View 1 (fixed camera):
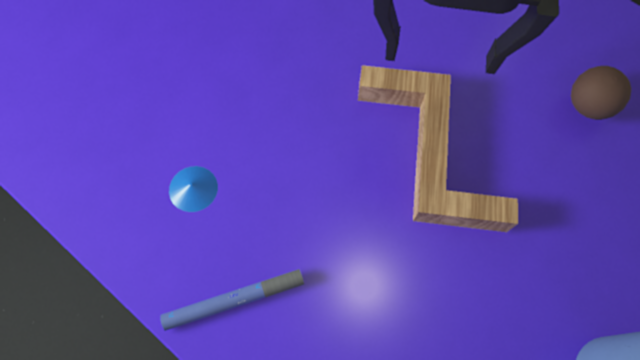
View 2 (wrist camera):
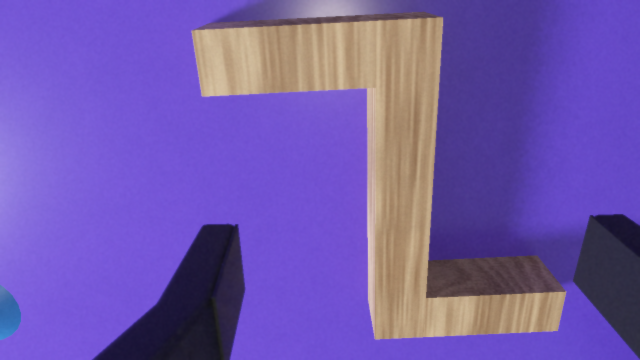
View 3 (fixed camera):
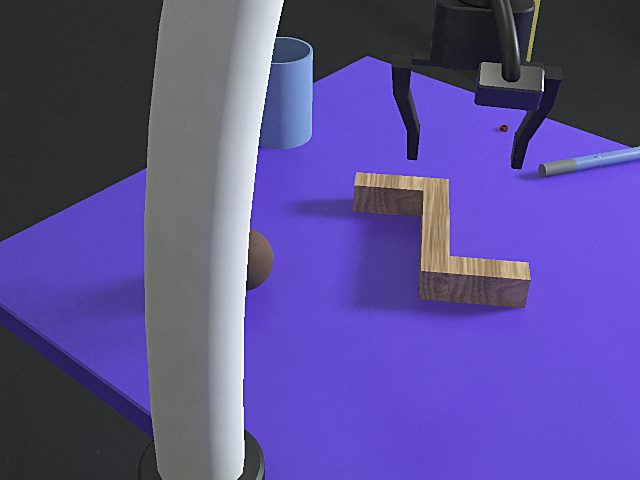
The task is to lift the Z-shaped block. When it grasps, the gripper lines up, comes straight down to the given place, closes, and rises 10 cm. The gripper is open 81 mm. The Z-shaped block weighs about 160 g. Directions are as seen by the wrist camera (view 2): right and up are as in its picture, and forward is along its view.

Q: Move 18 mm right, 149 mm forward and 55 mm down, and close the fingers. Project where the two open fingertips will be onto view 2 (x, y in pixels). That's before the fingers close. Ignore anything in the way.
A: [319, 308] and [460, 304]

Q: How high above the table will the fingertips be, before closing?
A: 12 mm

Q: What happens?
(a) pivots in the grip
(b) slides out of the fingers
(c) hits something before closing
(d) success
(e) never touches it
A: c
